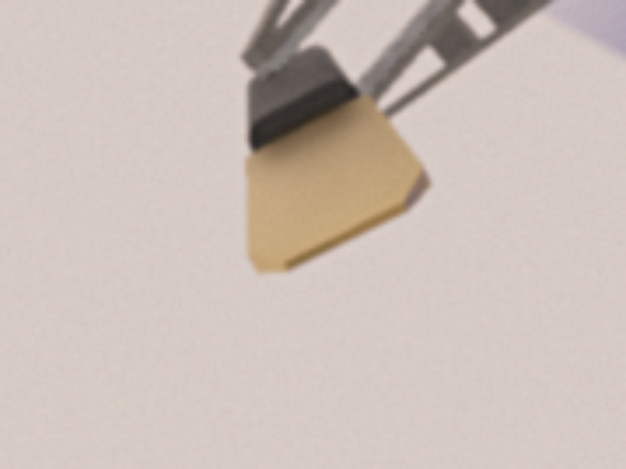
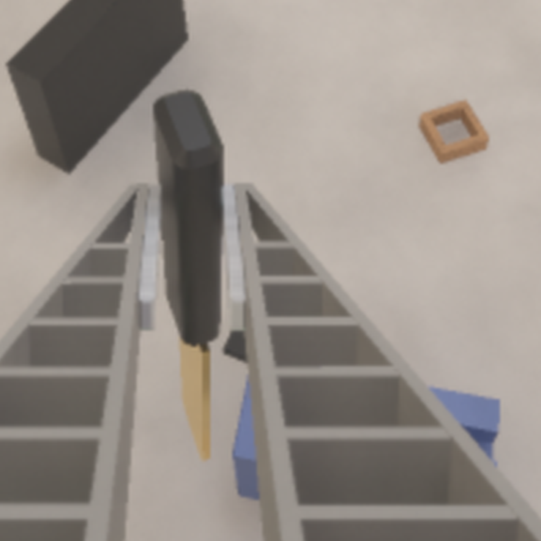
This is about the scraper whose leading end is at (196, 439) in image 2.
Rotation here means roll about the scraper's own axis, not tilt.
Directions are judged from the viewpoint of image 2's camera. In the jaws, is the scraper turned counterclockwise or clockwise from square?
Counterclockwise
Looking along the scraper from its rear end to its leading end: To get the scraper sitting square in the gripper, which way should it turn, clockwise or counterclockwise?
Clockwise
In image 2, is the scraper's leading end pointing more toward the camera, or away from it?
Away
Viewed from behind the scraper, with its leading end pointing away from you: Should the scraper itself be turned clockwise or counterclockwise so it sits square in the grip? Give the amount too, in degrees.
Clockwise, 18°
